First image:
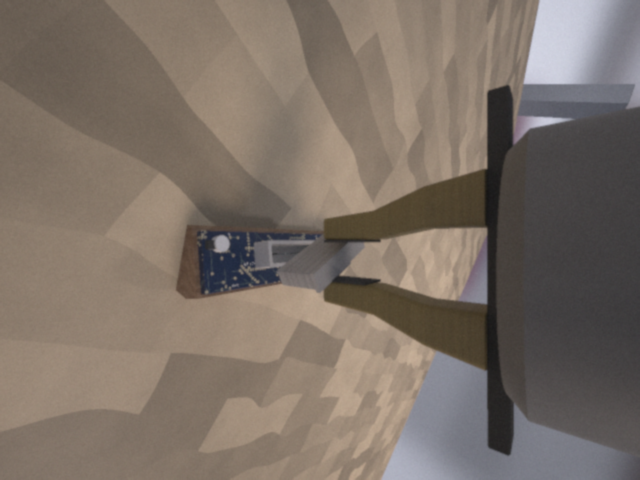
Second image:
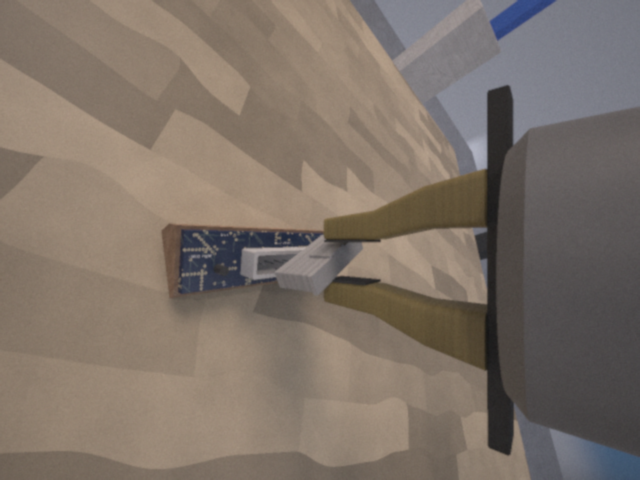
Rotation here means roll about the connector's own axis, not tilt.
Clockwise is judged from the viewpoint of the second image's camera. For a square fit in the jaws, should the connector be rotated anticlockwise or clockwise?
clockwise

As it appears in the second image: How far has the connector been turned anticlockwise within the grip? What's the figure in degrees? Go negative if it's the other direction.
26

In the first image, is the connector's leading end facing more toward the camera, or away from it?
away

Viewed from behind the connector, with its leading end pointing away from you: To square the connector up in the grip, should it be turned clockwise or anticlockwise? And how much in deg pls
26 degrees clockwise

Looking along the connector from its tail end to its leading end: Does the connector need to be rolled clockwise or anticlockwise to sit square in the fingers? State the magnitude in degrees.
26 degrees clockwise
